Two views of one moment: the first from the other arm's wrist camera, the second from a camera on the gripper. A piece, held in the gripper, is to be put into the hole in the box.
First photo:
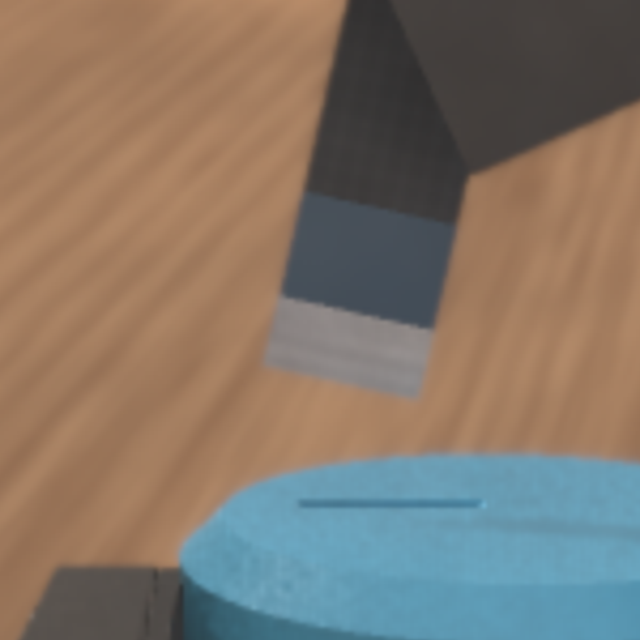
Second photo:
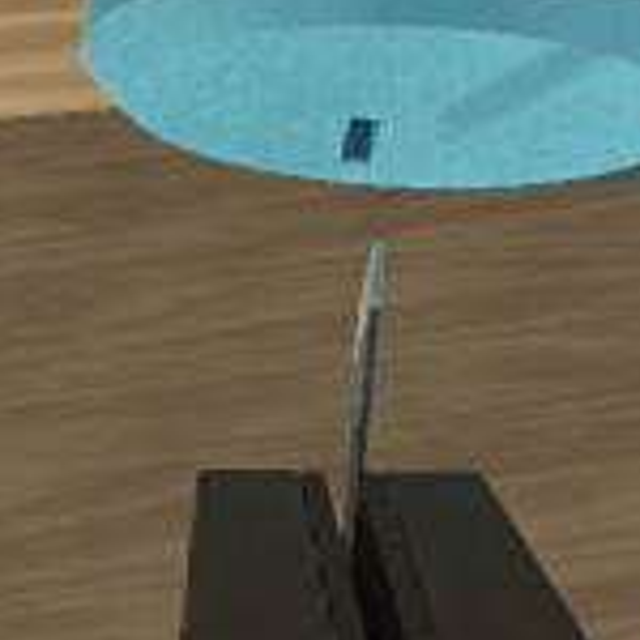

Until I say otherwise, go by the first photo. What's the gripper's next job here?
Swing the piece's tail end 12.5° left and 3.2° toward the camera, pivoting on its tip. Move the piece 0.0029 m right and 0.0012 m away from the camera. Then push it straight in.
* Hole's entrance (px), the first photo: (391, 503)
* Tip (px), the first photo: (340, 382)
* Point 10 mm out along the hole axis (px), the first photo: (392, 328)
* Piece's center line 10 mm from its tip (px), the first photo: (380, 208)
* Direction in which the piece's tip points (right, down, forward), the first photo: [-0.22, 0.97, 0.04]
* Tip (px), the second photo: (371, 274)
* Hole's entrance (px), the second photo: (360, 143)
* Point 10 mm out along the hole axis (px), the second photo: (353, 312)
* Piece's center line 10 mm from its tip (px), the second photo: (358, 434)
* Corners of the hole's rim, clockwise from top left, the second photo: (352, 119), (384, 121), (368, 166), (339, 164)
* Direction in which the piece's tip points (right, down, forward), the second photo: [0.12, -0.87, 0.48]
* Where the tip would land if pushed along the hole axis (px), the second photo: (376, 157)
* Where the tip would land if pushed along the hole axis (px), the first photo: (340, 507)
